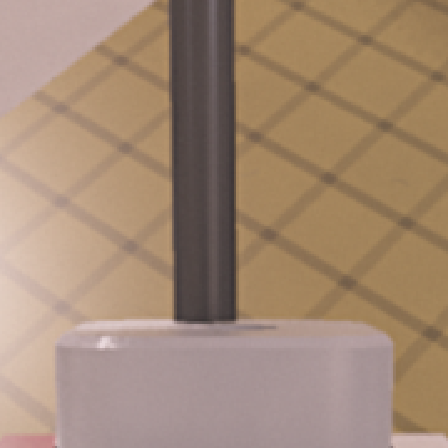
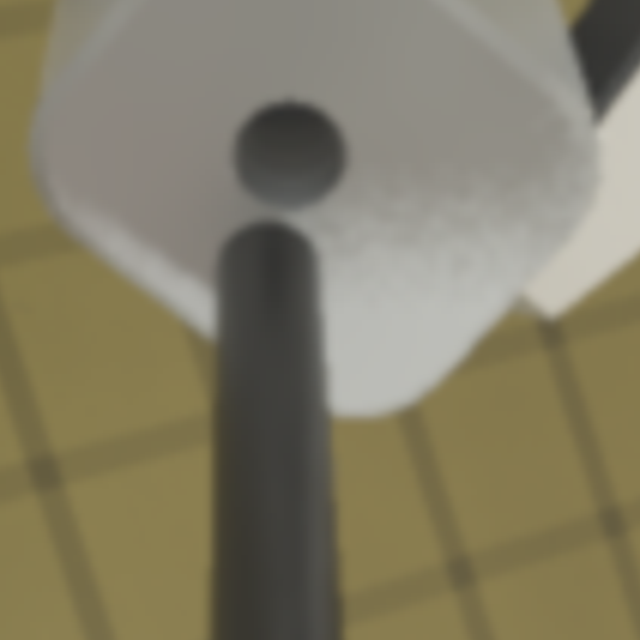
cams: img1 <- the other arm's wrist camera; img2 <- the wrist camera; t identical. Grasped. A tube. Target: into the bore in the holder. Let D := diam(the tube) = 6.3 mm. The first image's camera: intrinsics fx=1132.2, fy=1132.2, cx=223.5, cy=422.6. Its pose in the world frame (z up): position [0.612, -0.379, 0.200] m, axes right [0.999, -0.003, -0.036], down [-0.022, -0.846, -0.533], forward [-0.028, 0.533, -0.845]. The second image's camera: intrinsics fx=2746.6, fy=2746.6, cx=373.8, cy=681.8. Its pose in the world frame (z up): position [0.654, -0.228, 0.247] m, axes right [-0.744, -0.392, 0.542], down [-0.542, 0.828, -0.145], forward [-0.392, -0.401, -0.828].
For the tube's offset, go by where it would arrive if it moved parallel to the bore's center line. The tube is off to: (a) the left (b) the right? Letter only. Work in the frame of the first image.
a
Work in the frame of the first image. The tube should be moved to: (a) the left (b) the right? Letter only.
b
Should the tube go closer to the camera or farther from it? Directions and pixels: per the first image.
Closer
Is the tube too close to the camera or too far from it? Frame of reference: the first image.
Too far
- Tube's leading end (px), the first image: (205, 321)
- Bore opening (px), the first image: (242, 327)
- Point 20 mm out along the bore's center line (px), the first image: (242, 104)
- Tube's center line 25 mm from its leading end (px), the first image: (202, 57)
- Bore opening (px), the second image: (289, 156)
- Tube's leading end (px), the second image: (268, 270)
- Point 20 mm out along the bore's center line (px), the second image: (293, 293)
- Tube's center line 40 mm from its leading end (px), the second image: (276, 611)
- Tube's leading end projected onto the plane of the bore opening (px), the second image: (268, 269)
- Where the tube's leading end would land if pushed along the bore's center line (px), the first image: (205, 323)
